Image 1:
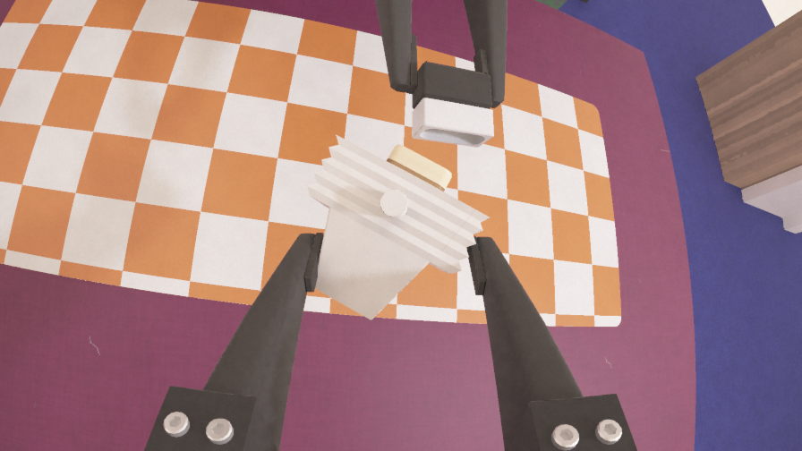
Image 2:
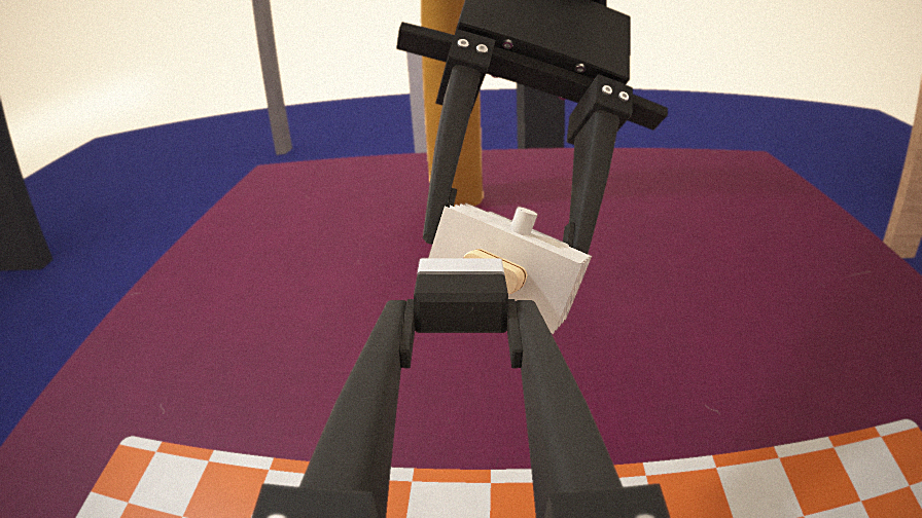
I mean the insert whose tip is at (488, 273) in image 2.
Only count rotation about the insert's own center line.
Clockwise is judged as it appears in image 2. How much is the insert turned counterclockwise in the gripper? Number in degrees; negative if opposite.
-2
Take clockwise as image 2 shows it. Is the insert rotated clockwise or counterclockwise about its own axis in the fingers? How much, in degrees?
2° clockwise
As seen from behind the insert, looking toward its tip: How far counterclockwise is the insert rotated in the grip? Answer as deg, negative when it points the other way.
2
